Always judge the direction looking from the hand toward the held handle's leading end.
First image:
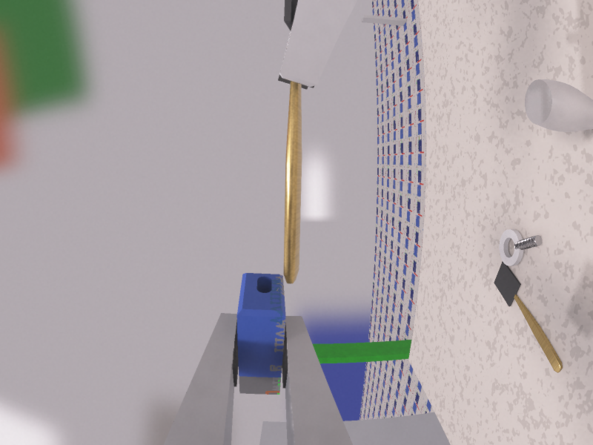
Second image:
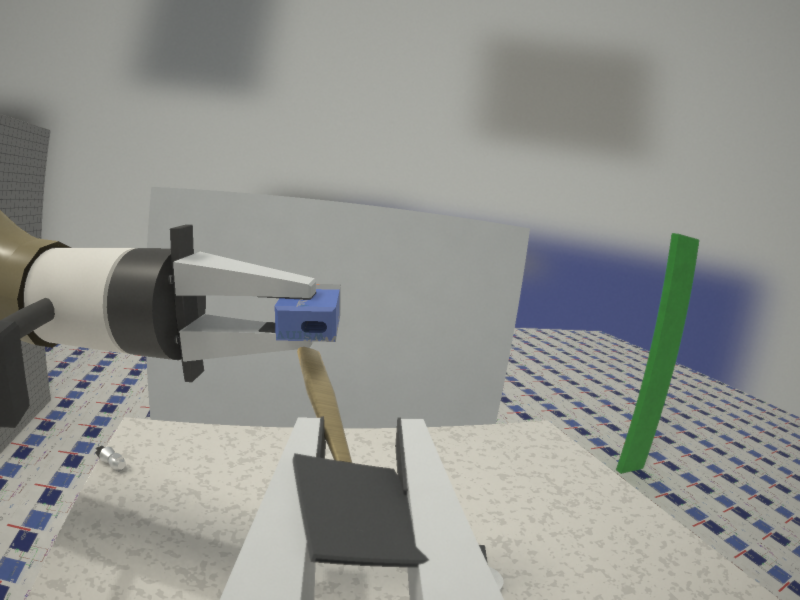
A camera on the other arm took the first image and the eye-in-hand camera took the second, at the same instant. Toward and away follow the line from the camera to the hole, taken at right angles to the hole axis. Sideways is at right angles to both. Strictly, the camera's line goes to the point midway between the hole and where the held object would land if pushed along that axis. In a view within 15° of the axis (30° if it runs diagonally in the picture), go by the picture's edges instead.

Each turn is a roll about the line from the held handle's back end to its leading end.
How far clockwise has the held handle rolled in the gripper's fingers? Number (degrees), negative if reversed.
17.7
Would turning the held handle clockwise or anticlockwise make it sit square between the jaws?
Anticlockwise
